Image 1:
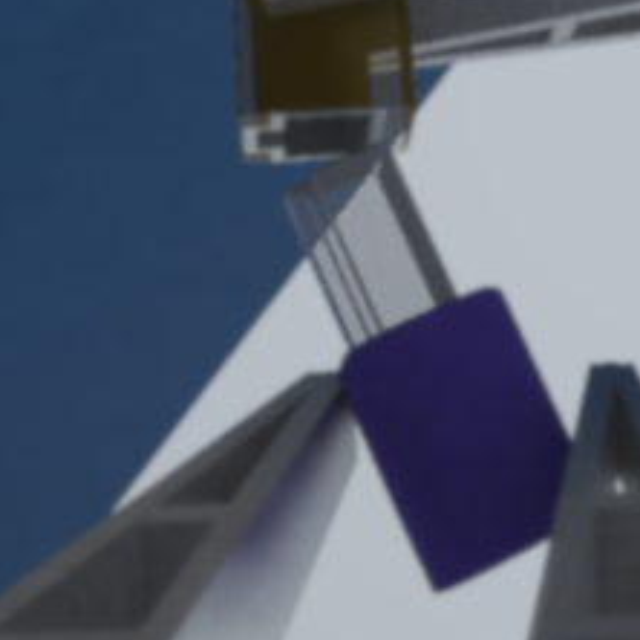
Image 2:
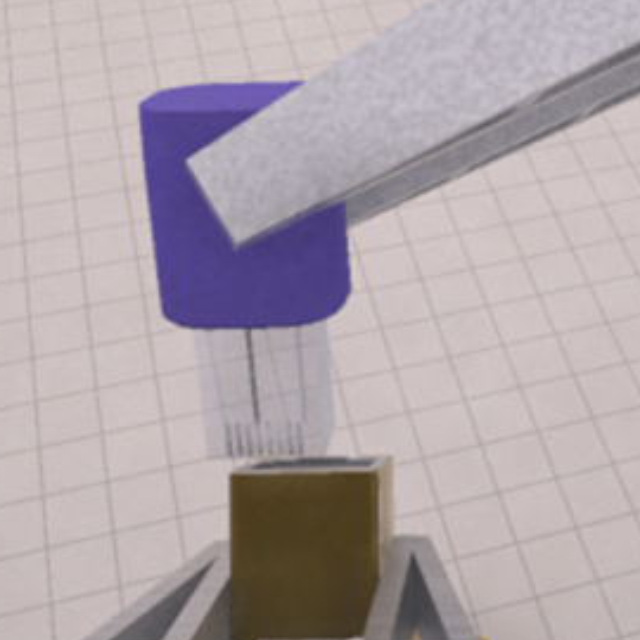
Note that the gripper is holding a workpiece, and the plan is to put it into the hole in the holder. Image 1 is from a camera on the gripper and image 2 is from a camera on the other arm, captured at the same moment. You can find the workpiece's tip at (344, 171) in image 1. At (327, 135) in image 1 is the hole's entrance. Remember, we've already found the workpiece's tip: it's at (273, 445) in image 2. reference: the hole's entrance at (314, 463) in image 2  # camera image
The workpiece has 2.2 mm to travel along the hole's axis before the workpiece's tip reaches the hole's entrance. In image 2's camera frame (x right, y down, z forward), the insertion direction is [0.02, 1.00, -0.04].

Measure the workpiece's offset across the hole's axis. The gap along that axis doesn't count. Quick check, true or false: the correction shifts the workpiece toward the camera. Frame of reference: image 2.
False
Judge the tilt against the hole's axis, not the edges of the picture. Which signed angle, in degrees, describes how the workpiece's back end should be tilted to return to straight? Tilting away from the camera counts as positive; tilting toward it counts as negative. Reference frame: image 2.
+19°
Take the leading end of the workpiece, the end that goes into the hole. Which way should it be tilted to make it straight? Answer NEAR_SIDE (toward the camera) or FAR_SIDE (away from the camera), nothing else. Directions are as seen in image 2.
NEAR_SIDE
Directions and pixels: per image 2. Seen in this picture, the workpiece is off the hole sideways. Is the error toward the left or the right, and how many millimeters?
Toward the left, 4 mm
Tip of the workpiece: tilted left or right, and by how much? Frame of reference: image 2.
Right by 4°
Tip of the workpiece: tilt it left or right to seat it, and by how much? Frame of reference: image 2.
Left by 4°
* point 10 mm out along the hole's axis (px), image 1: (334, 251)
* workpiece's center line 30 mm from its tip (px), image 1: (489, 490)
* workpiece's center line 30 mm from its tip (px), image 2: (244, 154)
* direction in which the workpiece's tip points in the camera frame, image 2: [0.03, 0.95, 0.30]
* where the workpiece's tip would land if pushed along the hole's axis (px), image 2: (273, 466)
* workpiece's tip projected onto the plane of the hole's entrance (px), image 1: (343, 147)
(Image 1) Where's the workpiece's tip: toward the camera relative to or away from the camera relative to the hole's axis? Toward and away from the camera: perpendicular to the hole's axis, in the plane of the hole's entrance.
away
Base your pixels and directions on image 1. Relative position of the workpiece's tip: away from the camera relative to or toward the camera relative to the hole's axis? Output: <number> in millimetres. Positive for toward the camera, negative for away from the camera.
-4
